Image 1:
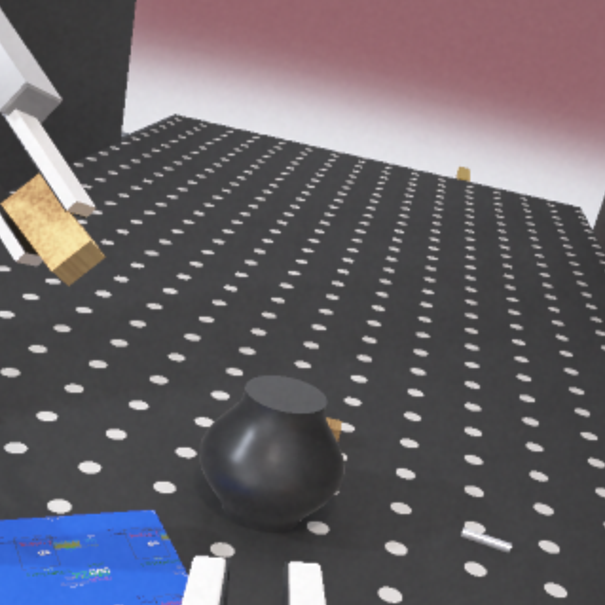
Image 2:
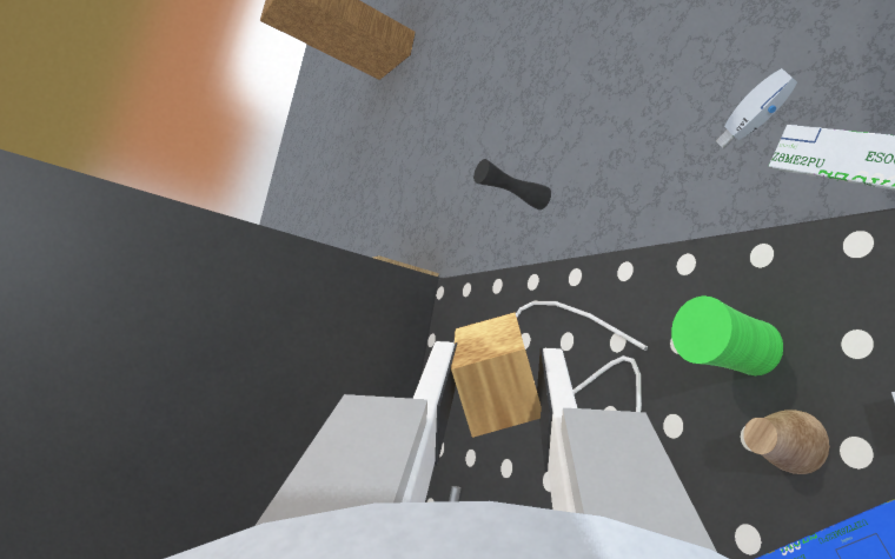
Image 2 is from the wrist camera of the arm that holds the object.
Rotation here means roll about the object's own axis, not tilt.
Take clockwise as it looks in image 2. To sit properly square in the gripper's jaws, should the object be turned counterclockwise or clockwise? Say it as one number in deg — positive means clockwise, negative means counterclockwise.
+19
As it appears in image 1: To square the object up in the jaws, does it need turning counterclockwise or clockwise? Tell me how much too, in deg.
19° counterclockwise
